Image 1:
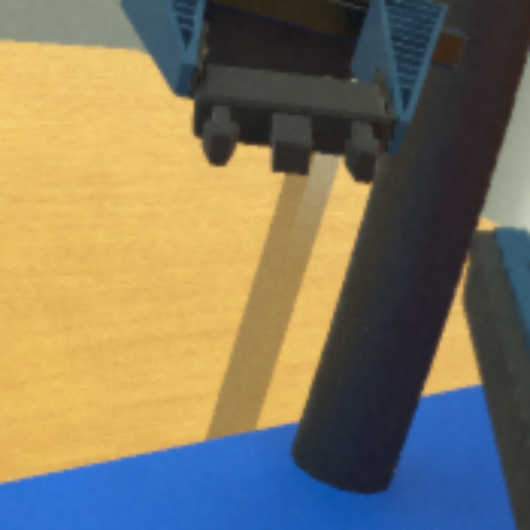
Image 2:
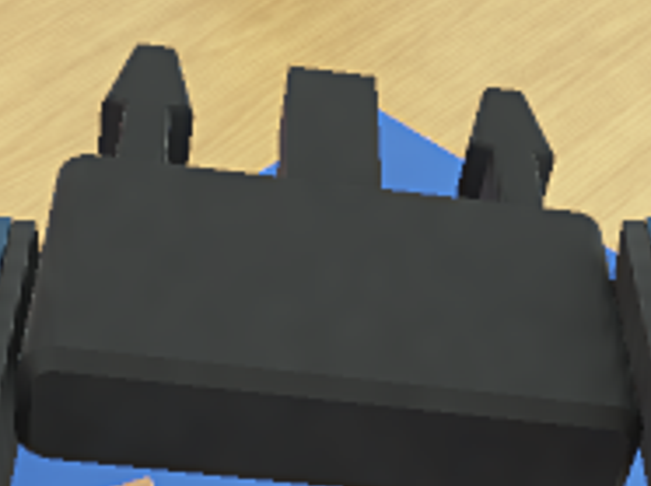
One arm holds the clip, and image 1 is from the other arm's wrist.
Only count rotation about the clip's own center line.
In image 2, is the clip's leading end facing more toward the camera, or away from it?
away

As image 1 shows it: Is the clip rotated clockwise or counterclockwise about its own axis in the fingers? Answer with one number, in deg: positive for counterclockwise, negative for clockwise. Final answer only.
8

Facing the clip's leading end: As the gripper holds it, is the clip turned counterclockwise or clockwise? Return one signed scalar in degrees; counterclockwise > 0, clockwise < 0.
8

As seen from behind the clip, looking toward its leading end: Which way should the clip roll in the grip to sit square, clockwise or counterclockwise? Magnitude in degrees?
8° counterclockwise
